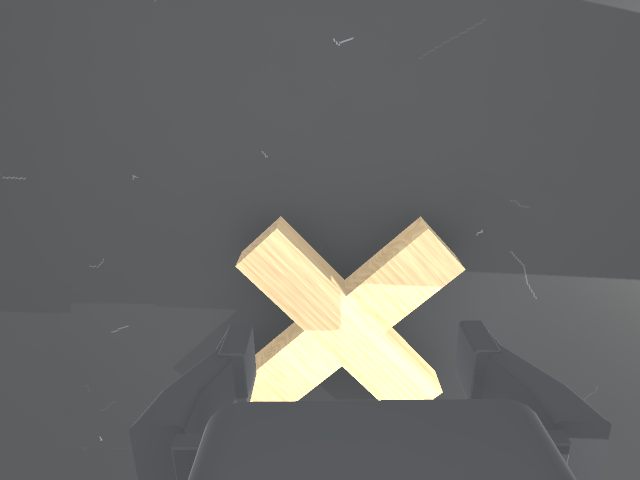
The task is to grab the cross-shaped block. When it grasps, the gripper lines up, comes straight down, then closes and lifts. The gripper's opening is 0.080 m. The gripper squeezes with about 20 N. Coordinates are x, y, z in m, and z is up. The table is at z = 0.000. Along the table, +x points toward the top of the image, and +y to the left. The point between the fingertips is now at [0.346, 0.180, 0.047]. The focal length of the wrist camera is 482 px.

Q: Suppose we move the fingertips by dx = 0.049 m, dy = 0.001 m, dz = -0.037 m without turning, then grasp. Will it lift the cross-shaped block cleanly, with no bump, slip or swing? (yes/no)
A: no

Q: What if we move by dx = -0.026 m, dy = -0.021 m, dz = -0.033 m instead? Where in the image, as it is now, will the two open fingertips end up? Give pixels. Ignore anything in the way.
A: [311, 359] and [478, 357]

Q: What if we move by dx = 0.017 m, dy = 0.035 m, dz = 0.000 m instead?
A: [164, 312] and [370, 309]
